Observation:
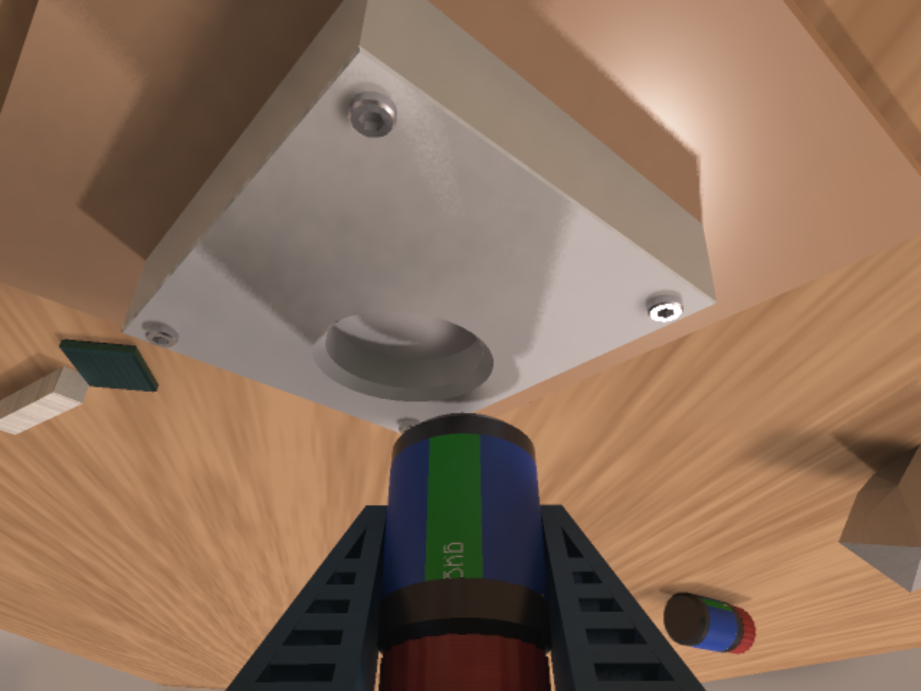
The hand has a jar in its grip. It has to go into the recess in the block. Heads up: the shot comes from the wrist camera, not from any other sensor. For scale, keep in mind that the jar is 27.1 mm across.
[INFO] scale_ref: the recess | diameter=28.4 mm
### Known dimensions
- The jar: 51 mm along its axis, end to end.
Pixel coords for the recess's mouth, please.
(403, 361)
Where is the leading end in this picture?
(463, 447)
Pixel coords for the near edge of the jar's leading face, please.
(467, 412)
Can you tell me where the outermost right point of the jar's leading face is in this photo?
(523, 449)
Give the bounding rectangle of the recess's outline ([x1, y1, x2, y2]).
[324, 318, 482, 396]
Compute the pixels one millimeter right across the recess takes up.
5.6
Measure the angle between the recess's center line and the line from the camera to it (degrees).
61°
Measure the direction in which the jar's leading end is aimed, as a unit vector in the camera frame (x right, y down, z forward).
[0.00, -0.75, 0.66]
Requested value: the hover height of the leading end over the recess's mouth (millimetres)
9.7 mm
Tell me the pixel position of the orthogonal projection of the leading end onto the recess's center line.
(398, 410)
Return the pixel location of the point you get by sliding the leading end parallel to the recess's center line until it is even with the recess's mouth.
(465, 402)
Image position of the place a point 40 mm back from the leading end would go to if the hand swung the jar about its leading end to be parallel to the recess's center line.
(453, 680)
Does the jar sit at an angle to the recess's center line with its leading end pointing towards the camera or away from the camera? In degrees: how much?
away, 10°
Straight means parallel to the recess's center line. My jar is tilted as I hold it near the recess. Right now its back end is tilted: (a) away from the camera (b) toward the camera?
b
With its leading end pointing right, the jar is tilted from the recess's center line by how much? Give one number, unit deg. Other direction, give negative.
-2
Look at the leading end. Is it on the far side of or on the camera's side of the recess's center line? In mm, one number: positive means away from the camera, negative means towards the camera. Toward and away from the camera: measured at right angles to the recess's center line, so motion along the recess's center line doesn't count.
14.7
